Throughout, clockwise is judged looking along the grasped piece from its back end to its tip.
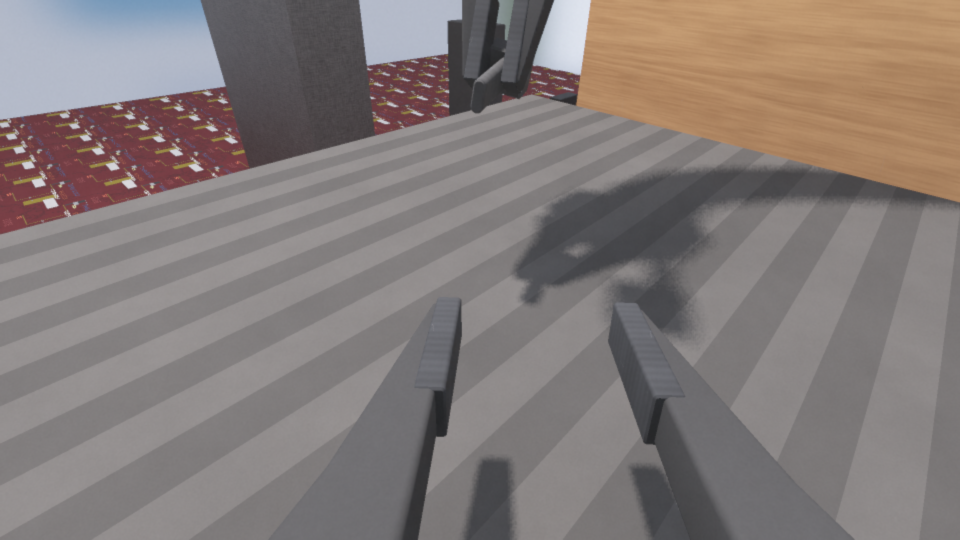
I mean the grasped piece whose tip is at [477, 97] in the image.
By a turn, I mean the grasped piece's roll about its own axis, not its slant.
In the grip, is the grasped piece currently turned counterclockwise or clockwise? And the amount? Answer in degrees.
Counterclockwise, 10 deg

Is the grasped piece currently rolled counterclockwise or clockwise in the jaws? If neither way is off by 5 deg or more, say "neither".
Counterclockwise
